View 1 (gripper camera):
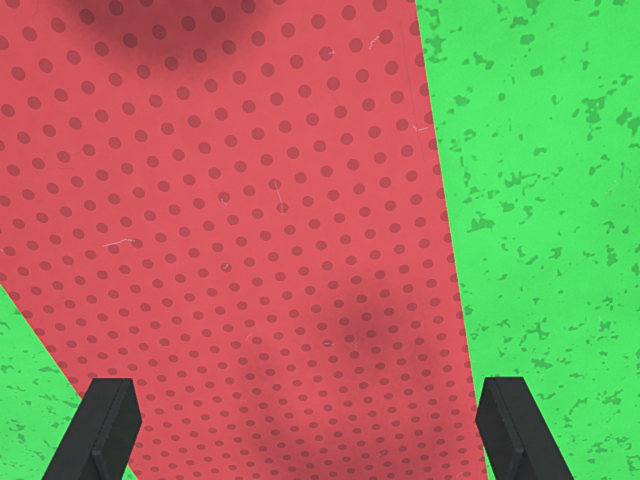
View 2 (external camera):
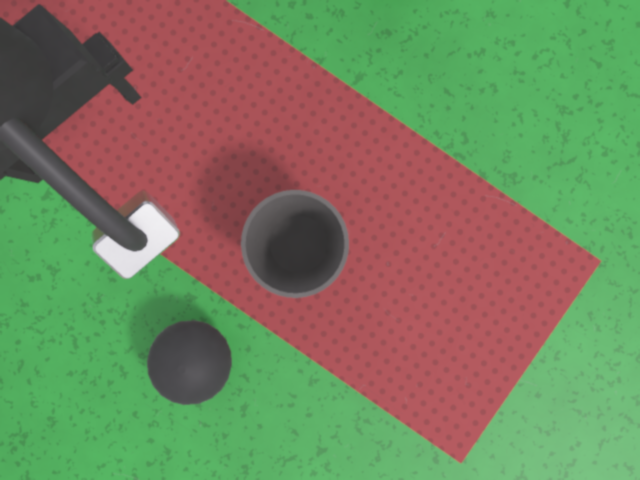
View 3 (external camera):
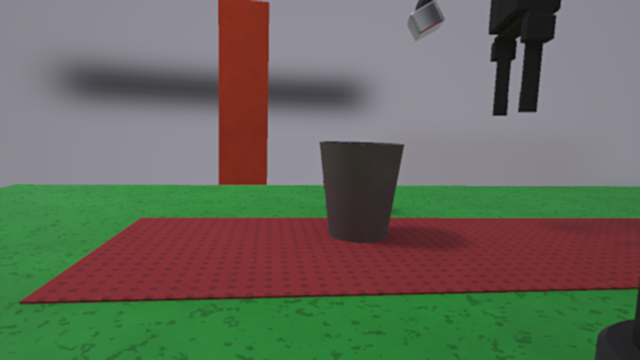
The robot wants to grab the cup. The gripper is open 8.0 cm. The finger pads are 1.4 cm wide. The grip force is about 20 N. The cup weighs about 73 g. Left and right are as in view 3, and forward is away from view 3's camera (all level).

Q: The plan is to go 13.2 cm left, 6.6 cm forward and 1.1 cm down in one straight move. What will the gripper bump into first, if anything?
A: Nothing
